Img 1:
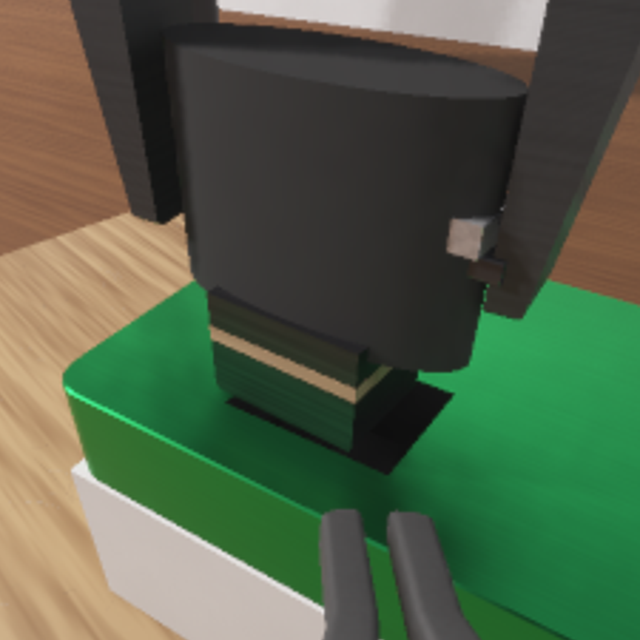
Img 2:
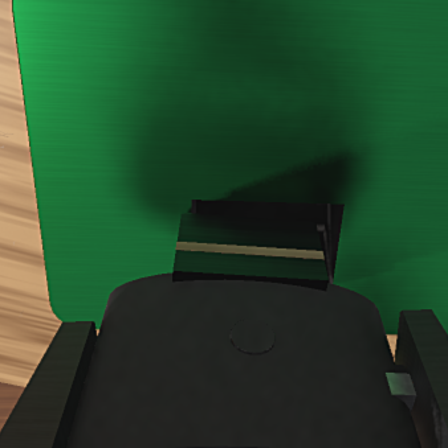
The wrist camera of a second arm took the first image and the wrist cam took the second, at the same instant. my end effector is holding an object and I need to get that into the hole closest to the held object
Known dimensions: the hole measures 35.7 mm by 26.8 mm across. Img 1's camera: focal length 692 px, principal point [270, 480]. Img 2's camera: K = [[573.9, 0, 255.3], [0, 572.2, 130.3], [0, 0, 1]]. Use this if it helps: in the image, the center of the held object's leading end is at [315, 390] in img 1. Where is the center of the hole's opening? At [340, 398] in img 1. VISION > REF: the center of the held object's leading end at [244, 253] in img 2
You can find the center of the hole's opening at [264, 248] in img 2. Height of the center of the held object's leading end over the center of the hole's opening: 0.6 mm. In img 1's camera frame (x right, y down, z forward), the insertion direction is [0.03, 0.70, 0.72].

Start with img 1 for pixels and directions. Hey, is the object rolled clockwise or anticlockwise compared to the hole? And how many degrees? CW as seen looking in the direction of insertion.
clockwise, 3°
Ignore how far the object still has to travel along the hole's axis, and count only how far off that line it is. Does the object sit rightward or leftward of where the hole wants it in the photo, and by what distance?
Leftward, 4.9 mm
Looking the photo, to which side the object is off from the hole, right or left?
Left
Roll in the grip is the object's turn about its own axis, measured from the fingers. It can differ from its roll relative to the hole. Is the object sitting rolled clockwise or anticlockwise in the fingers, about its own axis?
clockwise
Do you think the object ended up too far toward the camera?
No
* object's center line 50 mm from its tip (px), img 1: [321, 113]
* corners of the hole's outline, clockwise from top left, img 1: [224, 402], [301, 336], [455, 394], [388, 476]
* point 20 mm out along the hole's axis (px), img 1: [345, 307]
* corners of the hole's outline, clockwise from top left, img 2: [191, 199], [344, 204], [331, 292], [190, 289]
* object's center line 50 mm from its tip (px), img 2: [248, 445]
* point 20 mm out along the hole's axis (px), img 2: [269, 307]
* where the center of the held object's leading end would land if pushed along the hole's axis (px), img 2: [244, 252]
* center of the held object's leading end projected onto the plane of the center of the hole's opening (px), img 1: [315, 393]
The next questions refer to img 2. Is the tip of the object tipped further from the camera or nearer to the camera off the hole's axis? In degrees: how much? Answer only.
0°
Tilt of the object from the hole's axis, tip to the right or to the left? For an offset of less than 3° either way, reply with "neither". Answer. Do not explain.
neither
